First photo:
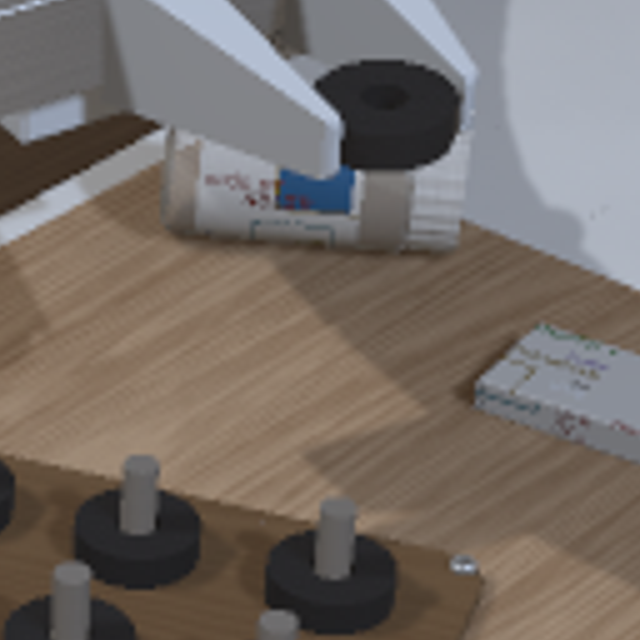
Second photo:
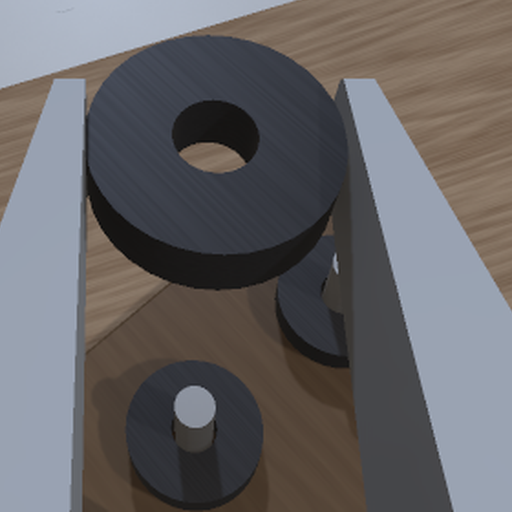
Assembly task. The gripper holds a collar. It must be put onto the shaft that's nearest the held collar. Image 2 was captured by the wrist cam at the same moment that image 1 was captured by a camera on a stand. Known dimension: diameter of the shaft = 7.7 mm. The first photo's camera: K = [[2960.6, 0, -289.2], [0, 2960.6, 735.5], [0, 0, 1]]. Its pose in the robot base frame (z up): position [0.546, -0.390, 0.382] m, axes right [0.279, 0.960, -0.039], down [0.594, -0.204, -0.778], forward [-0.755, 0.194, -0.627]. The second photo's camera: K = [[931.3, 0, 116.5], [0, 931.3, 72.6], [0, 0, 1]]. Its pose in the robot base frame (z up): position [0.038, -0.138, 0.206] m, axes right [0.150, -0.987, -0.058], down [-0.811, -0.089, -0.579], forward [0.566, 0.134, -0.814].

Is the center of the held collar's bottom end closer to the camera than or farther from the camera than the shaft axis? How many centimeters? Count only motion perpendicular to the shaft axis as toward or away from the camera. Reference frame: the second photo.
0.09 cm farther
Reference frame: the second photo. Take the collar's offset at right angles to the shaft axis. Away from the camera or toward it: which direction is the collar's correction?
Toward the camera.
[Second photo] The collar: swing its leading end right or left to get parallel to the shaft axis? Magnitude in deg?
3° right
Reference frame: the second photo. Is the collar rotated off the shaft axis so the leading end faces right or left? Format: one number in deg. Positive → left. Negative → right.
3
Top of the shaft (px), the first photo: [339, 506]
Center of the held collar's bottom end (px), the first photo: [380, 135]
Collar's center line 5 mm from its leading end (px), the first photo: [383, 112]
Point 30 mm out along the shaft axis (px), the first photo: [353, 384]
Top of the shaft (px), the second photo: [194, 406]
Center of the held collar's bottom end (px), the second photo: [209, 176]
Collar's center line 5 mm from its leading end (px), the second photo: [213, 152]
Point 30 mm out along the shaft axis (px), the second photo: [196, 352]
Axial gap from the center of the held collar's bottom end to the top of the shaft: 8.62 cm
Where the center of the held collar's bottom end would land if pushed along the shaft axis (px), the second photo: [199, 401]
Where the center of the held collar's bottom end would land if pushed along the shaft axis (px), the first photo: [338, 509]
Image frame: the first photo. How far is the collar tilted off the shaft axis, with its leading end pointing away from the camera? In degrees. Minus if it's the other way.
4
